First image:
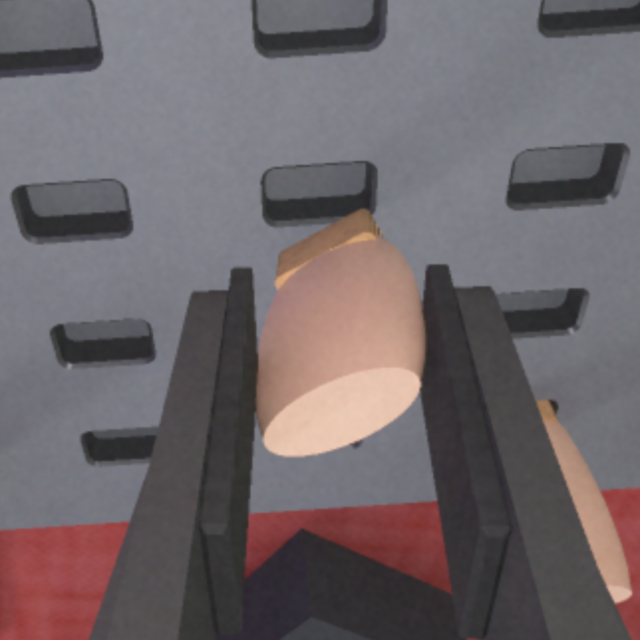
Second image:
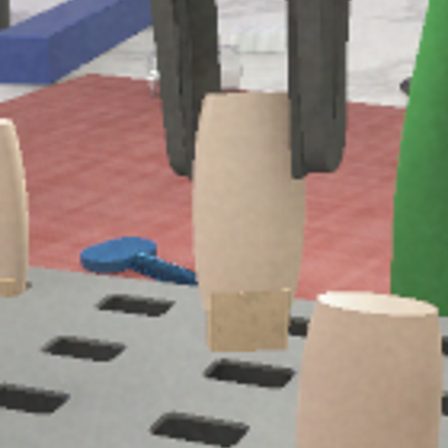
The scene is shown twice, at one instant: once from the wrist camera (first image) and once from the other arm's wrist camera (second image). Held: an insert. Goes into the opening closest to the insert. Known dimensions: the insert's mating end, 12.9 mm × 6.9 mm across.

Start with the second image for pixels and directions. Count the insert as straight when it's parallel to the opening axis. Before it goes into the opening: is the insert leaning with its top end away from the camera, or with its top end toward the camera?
away
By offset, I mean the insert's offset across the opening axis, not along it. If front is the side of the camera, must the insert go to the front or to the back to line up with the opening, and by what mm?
To the back, 5 mm.
